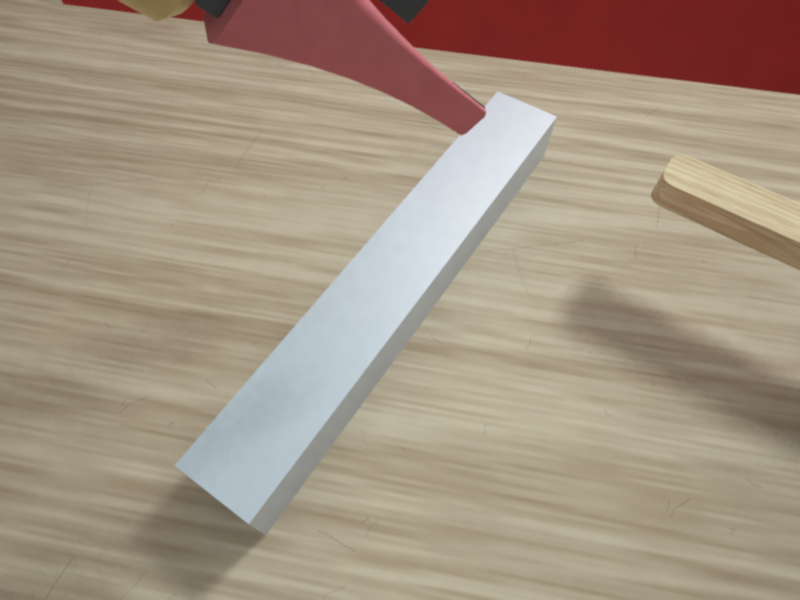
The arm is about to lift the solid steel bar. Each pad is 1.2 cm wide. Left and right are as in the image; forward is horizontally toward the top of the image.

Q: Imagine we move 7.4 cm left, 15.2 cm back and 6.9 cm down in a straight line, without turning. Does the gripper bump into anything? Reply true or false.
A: false
